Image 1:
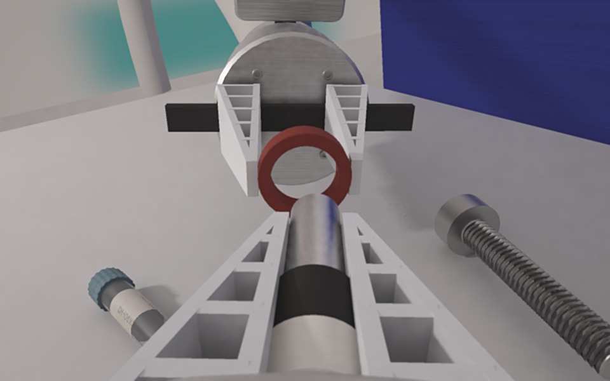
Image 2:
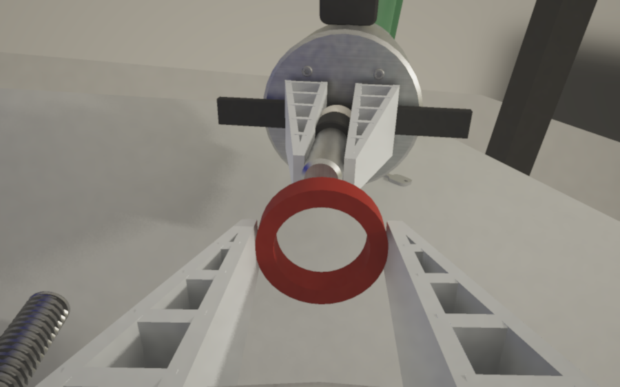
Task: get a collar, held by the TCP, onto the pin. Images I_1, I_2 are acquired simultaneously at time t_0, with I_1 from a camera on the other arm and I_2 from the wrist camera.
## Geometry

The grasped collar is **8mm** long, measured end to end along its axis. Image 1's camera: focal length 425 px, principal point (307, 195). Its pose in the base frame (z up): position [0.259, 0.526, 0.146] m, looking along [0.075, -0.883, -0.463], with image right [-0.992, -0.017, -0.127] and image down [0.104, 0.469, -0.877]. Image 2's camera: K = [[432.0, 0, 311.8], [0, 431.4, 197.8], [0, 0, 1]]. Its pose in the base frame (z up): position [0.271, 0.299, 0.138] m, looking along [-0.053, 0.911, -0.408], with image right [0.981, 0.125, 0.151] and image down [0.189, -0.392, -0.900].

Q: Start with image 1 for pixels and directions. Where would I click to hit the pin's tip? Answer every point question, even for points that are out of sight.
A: (315, 213)
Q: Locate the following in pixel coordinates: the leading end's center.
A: (305, 178)
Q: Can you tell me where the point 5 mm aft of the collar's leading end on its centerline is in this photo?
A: (304, 173)
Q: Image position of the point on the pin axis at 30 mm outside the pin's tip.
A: (315, 171)
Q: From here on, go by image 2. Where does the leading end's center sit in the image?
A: (321, 234)
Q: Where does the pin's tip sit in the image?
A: (321, 179)
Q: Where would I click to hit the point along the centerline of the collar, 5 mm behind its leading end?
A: (321, 244)
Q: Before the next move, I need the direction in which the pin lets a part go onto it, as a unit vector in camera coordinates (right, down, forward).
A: [0.13, -0.43, 0.89]
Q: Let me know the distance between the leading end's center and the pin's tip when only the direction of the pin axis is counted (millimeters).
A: 29
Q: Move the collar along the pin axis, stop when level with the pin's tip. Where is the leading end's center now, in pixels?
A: (332, 187)
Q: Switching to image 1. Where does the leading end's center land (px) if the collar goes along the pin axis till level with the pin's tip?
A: (302, 221)
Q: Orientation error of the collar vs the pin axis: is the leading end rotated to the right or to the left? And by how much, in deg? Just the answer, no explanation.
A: 6.2° right
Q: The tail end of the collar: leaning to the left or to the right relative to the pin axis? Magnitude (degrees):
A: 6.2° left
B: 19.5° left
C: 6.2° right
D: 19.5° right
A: A
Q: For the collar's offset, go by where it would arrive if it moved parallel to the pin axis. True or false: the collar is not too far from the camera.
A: False
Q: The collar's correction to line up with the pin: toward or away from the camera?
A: Toward
